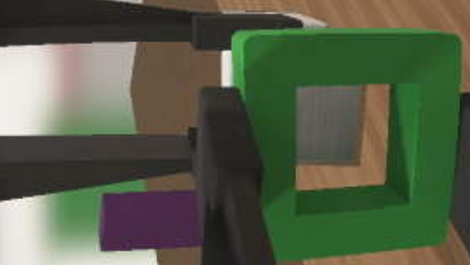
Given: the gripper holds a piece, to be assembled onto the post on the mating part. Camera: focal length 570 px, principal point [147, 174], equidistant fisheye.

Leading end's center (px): [335, 132]
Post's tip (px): [315, 116]
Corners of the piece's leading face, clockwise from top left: [230, 30], [429, 28], [418, 219], [235, 236]
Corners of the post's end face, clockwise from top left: [272, 69], [361, 73], [354, 160], [268, 158]
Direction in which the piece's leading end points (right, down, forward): [-0.01, -0.30, 0.95]
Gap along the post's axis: 0.003 m
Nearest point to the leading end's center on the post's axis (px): [318, 120]
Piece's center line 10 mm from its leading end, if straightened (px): [347, 146]
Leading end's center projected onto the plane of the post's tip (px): [331, 128]
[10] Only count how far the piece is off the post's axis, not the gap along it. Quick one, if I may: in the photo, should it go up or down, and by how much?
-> Up, 2 mm
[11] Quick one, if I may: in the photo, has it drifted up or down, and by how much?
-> Down, 2 mm
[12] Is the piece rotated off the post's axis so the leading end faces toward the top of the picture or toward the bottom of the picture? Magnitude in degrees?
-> Down, 2°
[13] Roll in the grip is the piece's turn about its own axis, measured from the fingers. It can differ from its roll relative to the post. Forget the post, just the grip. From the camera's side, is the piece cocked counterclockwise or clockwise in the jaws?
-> counterclockwise
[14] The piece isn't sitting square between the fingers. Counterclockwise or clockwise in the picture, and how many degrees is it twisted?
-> Counterclockwise, 3°
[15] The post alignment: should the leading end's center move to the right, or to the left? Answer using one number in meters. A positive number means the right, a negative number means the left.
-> -0.004
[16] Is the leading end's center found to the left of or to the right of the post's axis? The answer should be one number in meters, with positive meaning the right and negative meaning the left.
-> 0.004
